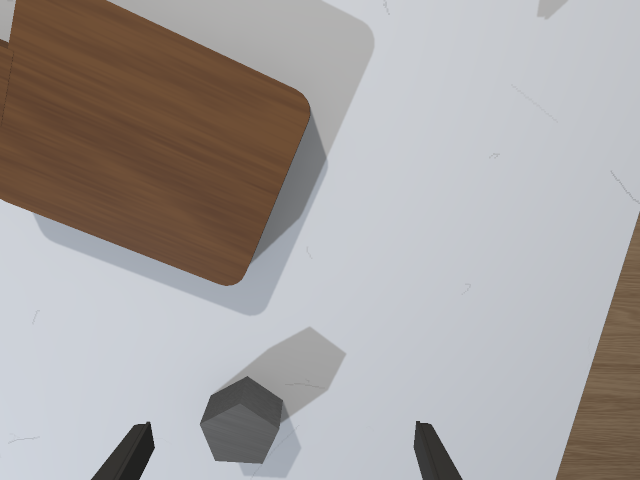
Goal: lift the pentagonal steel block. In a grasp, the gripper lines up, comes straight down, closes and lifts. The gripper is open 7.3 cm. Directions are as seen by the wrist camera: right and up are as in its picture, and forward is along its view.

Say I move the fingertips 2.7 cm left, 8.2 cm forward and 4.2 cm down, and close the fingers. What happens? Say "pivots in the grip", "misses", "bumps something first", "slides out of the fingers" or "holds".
holds

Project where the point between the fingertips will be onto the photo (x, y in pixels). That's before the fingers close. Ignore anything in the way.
(244, 434)
